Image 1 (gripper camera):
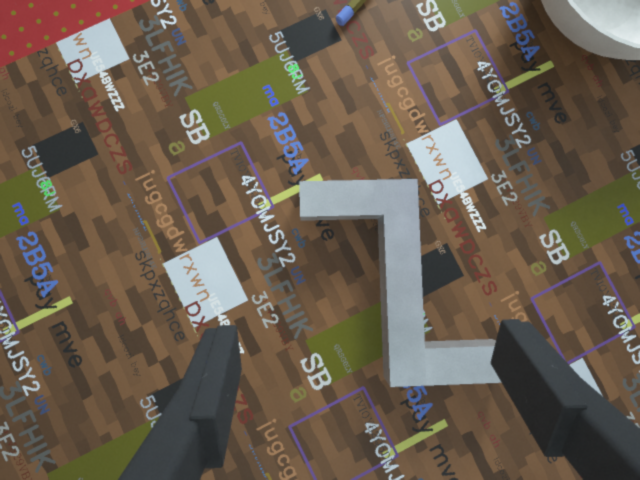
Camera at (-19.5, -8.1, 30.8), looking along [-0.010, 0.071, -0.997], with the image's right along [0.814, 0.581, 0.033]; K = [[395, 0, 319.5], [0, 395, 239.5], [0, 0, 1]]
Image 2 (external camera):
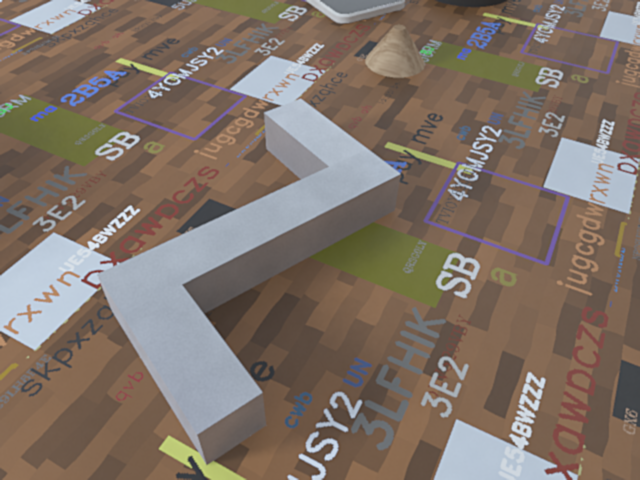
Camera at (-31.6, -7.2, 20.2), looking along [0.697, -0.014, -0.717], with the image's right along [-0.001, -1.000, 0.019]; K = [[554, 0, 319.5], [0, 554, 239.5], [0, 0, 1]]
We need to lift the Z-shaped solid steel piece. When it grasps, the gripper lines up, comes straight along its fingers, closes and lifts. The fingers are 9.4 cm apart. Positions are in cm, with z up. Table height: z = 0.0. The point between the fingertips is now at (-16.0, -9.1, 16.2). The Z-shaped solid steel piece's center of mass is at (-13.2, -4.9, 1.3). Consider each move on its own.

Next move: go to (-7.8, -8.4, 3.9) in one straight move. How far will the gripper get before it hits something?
All the way

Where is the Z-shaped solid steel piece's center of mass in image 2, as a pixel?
(264, 238)

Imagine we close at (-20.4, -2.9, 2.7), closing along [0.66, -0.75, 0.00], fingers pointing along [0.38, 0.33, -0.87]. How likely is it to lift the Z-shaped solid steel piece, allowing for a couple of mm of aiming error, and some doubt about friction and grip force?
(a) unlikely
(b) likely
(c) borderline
a

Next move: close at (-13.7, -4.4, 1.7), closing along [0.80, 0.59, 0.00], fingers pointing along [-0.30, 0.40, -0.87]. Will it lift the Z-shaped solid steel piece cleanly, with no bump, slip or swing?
Yes

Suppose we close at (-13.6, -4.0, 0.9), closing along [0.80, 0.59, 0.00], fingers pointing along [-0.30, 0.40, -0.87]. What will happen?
It's held firmly, and lifts cleanly.

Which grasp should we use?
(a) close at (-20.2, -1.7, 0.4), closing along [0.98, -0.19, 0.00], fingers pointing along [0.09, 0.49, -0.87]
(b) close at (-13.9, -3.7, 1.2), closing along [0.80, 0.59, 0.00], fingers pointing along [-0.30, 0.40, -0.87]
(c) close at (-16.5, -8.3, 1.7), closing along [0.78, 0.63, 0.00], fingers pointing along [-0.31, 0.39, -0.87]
(b)

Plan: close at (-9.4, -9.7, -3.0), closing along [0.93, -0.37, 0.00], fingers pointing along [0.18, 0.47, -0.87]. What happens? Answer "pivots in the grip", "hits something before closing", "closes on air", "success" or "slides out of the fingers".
hits something before closing
